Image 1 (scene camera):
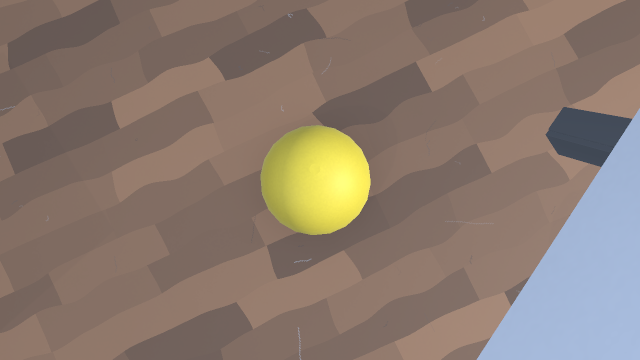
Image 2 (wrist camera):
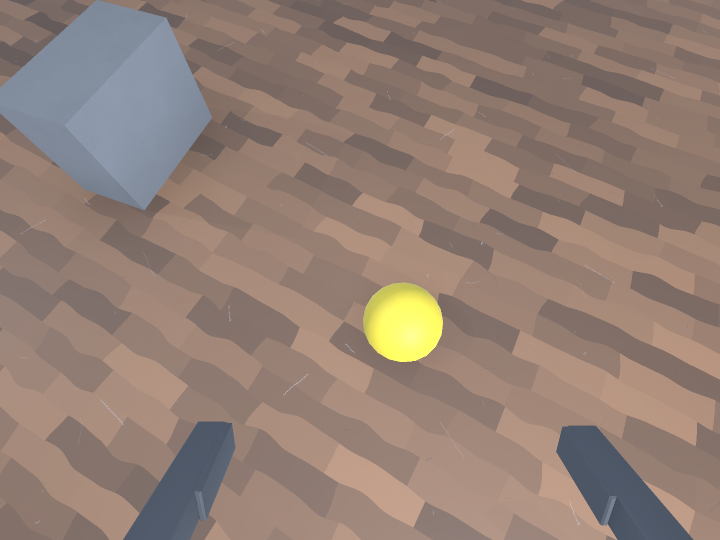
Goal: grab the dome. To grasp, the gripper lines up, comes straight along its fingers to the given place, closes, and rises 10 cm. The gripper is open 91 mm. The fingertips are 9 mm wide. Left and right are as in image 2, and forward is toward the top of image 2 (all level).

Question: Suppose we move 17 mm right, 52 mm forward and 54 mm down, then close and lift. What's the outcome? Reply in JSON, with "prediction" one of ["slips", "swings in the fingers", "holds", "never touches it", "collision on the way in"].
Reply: {"prediction": "slips"}

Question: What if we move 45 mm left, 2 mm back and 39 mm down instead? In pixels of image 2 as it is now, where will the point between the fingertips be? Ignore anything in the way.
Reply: (265, 442)

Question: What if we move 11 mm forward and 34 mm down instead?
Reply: (387, 405)

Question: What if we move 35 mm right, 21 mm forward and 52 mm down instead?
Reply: (465, 382)
